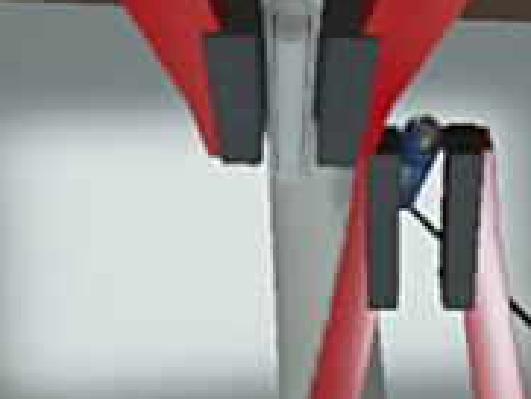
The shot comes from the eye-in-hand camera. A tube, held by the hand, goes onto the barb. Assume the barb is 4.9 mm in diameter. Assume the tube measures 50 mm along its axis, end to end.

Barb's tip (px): (427, 124)
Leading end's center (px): (289, 165)
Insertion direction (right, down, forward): [0.07, 0.17, 0.98]
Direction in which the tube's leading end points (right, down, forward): [-0.02, 0.43, 0.90]
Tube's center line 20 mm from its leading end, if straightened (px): (279, 147)
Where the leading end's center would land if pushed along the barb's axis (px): (289, 166)
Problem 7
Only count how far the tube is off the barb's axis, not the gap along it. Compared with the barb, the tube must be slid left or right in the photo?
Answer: Right
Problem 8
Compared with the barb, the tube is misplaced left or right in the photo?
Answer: Left
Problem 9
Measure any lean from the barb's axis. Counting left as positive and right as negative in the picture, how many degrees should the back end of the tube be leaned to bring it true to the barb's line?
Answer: 5°
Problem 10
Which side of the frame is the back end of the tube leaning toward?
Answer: Right
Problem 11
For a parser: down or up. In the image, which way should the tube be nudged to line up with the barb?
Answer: up
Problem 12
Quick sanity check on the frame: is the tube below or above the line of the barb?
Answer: Below
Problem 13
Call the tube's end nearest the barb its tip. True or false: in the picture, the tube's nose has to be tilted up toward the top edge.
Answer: True
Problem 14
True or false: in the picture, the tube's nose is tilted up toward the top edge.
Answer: False
